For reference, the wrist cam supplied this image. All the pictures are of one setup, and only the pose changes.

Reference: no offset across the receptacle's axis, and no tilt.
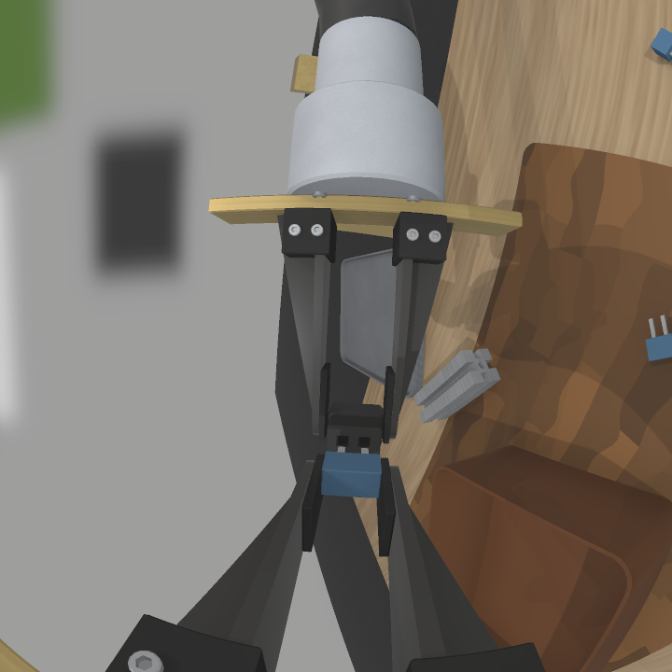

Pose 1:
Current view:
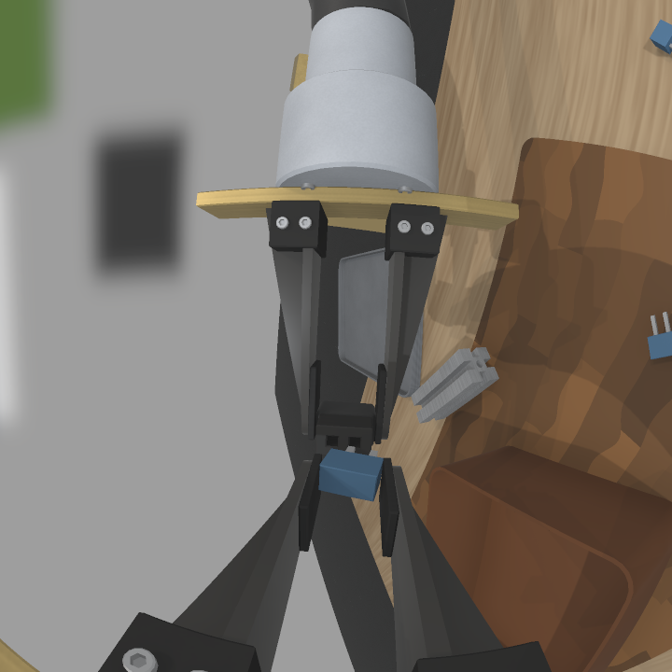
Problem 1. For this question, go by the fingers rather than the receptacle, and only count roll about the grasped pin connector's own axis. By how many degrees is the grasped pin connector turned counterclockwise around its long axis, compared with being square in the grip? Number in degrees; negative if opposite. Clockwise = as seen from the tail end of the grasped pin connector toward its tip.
-2

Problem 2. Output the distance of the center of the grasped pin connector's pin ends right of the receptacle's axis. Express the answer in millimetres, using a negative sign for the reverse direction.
+6.9

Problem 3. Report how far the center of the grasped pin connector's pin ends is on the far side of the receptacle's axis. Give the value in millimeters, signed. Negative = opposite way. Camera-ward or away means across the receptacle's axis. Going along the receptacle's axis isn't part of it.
+1.7

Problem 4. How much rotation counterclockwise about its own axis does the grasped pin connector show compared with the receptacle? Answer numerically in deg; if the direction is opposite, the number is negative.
-2

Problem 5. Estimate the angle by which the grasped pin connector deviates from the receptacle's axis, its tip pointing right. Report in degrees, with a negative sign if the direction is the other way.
+12

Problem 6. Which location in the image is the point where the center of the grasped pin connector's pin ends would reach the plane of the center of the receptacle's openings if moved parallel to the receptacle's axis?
(362, 448)

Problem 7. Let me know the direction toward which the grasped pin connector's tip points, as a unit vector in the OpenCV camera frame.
[0.27, -0.11, 0.96]

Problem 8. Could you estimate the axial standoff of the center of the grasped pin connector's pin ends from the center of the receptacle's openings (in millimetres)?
2.8 mm

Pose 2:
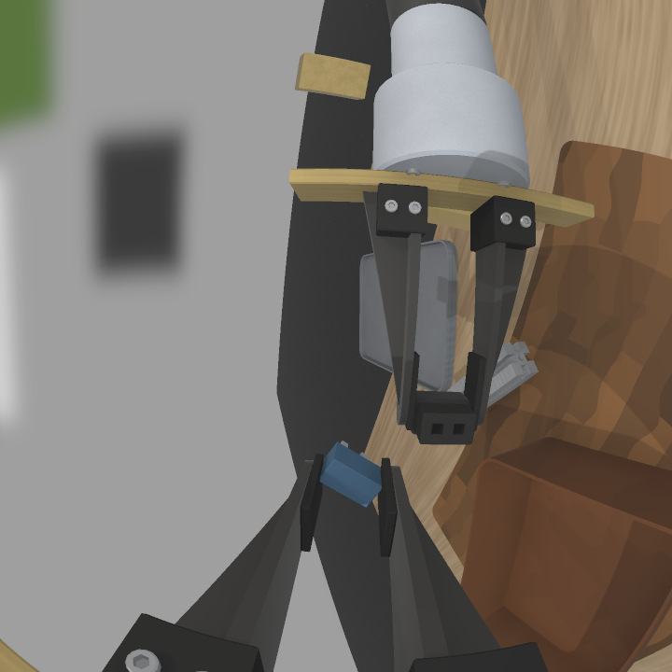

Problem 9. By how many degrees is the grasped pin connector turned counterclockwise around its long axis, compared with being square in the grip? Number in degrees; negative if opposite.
-30

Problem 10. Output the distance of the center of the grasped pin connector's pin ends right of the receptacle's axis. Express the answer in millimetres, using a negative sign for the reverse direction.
-34.2

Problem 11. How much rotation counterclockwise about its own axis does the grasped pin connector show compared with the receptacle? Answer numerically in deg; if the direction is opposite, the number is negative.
-30

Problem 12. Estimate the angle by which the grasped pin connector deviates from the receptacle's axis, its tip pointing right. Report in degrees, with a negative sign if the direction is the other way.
0

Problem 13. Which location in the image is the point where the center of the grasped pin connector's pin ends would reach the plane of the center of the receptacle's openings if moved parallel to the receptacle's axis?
(353, 448)

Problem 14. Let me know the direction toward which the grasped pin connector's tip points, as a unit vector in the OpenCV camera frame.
[0.07, -0.13, 0.99]

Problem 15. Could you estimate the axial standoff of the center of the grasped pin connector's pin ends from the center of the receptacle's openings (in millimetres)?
1.7 mm

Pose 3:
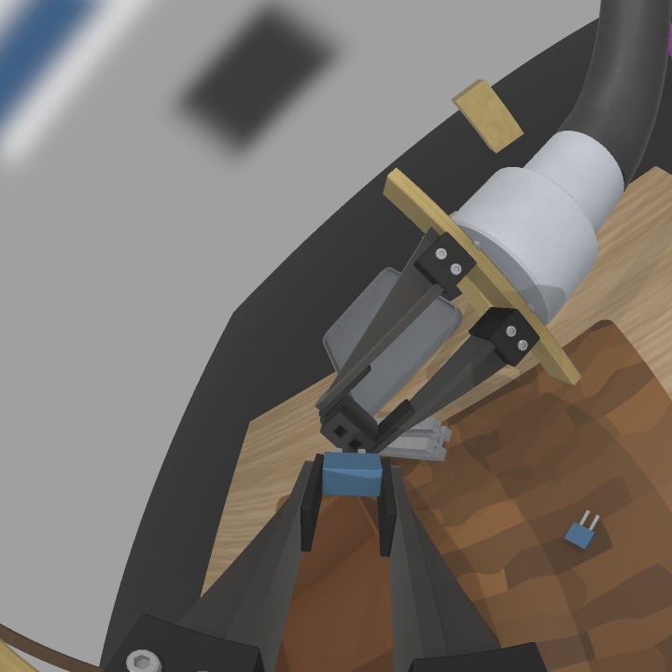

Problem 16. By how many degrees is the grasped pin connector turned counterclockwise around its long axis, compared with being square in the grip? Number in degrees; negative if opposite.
0

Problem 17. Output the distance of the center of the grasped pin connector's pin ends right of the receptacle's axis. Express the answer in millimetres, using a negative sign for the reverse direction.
+1.2

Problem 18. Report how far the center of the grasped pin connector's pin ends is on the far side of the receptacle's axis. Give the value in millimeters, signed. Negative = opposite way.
-1.9

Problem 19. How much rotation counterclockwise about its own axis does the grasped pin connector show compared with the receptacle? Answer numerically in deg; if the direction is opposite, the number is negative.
+41

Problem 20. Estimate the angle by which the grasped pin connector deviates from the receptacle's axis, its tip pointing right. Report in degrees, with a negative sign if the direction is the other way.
-3

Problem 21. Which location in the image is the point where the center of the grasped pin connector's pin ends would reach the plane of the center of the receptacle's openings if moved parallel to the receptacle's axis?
(351, 434)

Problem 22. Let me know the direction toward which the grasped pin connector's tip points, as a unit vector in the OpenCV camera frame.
[0.01, -0.09, 1.00]

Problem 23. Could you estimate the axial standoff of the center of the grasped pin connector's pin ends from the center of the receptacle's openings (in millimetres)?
14.9 mm

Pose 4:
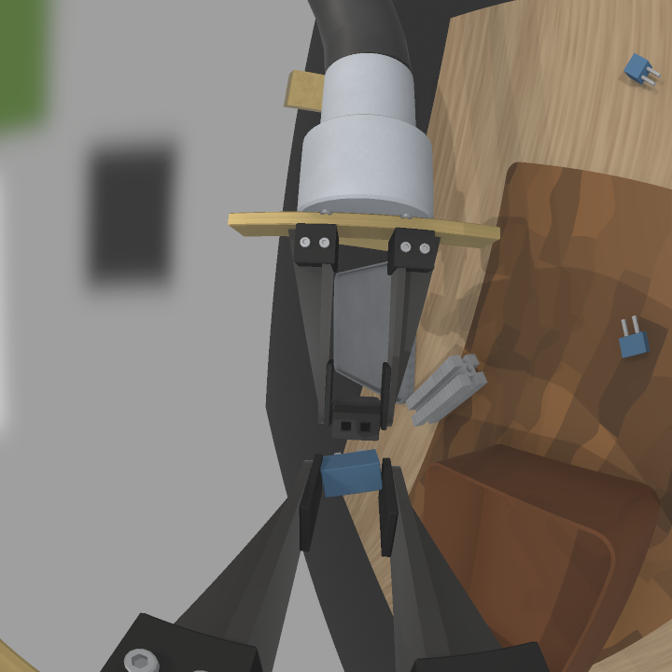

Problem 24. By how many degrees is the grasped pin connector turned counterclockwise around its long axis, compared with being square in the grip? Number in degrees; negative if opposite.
+11

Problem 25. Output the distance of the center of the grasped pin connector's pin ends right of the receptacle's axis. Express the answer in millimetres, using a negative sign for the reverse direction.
-2.5

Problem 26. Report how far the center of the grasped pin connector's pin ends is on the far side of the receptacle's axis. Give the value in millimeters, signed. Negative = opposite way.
+1.5

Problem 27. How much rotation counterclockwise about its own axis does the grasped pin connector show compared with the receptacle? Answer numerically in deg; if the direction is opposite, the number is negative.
+11

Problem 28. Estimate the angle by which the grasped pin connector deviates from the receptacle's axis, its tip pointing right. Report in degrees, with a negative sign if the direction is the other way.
-3

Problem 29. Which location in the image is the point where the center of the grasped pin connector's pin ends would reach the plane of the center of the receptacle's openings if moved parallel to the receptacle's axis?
(349, 430)

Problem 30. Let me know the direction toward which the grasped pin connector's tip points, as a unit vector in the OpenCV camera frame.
[-0.01, -0.01, 1.00]

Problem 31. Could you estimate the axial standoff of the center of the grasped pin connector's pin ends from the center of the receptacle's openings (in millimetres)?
24.2 mm

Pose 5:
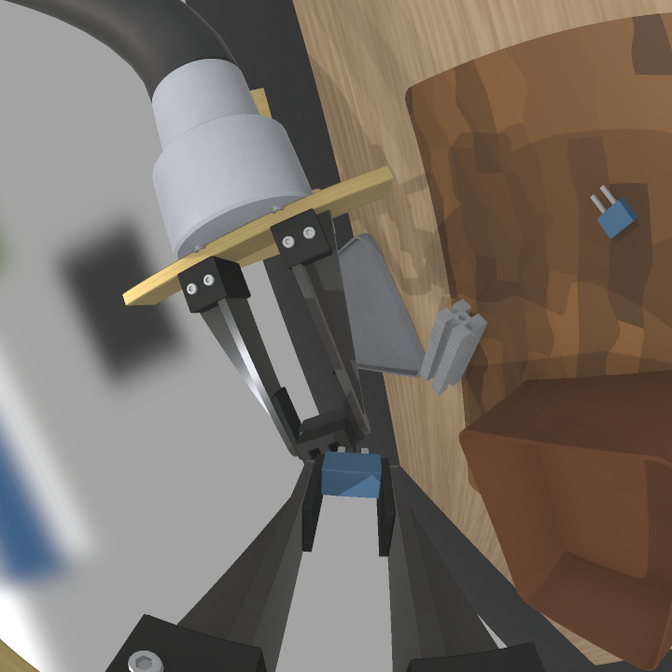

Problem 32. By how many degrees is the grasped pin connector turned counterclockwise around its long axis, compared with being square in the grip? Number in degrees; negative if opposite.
0

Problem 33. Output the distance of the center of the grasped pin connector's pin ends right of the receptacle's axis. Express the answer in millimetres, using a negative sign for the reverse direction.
+9.8

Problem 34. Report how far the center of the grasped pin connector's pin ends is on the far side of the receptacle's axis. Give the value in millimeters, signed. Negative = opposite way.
-5.4

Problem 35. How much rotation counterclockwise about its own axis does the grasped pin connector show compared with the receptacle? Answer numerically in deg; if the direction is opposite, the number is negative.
-25

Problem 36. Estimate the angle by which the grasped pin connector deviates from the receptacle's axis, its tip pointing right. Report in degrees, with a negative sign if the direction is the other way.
0

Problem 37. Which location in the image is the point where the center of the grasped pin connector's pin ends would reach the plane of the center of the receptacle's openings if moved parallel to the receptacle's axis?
(353, 442)

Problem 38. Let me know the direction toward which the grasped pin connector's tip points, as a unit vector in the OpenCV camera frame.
[0.07, -0.13, 0.99]

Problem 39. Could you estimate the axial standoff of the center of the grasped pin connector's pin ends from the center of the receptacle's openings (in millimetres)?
6.7 mm

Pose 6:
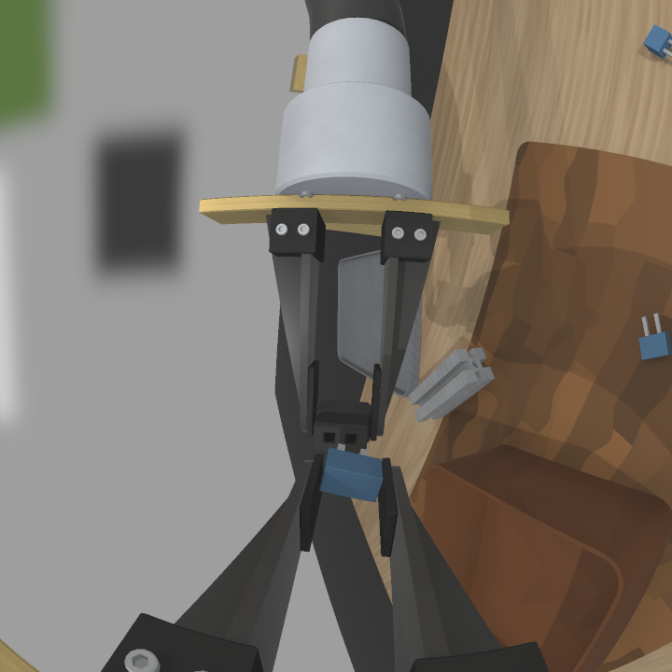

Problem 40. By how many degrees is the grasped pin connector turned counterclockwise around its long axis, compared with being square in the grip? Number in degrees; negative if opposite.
-11

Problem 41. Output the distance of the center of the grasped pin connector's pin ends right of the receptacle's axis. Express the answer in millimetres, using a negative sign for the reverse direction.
+4.7

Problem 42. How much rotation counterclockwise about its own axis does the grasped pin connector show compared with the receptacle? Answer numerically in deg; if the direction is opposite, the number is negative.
-11

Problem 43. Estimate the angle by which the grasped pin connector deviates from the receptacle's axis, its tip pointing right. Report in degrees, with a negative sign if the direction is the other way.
-1

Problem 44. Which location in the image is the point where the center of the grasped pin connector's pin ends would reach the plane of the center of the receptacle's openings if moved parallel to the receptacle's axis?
(353, 439)

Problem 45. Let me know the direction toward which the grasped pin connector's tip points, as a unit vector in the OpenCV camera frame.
[0.05, -0.16, 0.99]

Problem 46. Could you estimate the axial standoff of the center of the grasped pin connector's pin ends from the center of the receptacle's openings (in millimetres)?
8.3 mm

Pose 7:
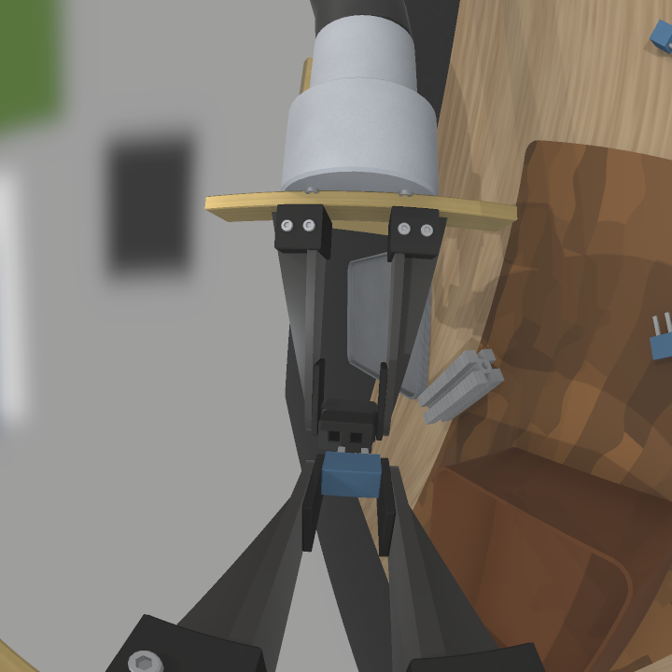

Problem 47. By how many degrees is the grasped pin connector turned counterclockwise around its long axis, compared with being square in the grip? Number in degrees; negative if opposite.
0

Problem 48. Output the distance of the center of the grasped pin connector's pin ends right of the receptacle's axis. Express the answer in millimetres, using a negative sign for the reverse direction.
+3.5

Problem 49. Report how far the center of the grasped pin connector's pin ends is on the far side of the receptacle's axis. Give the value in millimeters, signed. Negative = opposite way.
+1.5

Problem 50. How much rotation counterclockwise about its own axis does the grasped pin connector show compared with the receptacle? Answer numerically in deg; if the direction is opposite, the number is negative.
0

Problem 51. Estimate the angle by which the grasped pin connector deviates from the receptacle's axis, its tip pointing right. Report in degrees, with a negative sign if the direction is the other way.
-2

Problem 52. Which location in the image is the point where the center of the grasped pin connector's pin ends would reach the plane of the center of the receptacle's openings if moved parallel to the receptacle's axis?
(354, 443)

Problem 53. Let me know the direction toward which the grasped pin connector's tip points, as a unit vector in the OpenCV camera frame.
[0.07, -0.13, 0.99]

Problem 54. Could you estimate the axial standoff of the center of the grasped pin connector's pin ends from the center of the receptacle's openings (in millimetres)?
6.3 mm
